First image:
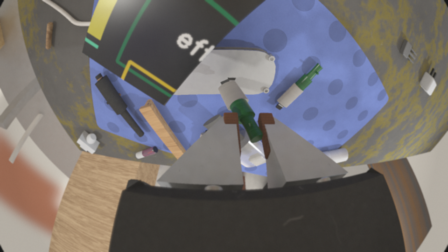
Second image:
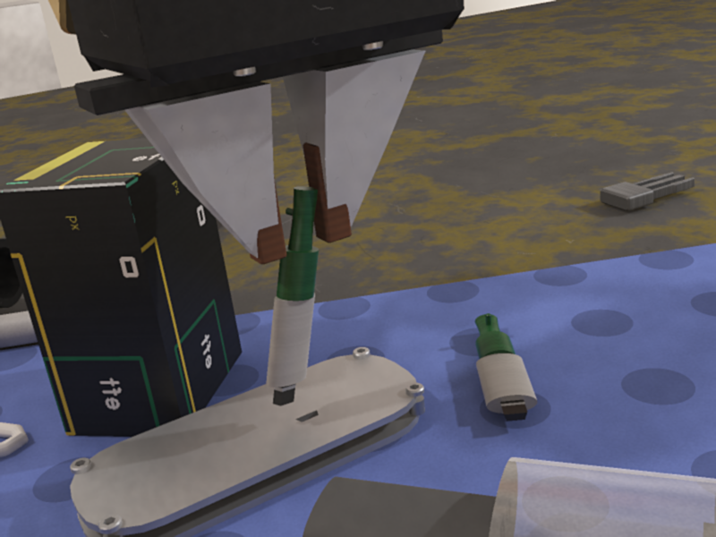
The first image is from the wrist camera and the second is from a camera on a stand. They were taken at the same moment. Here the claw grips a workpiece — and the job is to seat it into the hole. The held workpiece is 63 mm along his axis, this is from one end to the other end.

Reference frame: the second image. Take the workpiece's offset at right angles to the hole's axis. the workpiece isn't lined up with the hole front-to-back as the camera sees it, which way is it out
forward, toward the camera
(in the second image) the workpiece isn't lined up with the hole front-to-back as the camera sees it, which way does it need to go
back, away from the camera
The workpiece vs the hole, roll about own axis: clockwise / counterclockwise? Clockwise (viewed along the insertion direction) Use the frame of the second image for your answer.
counterclockwise
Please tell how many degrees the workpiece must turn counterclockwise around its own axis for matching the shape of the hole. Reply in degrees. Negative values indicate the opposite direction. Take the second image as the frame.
-19
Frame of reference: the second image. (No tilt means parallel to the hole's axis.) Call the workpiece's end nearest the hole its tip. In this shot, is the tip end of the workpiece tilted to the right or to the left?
It's tilted to the left.
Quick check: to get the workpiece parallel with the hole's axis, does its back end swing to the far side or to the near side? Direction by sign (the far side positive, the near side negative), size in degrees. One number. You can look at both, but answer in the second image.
-7
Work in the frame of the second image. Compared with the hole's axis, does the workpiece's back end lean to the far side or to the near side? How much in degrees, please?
7° to the far side
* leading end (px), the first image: [224, 81]
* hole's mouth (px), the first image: [231, 79]
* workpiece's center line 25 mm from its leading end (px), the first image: [234, 98]
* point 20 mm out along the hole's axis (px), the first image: [232, 91]
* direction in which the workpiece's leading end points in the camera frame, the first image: [-0.28, -0.68, 0.68]
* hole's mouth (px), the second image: [308, 416]
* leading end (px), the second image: [284, 402]
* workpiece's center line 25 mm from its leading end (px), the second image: [292, 321]
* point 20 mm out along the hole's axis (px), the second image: [298, 357]
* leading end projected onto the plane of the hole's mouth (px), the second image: [287, 422]
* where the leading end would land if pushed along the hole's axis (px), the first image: [224, 77]
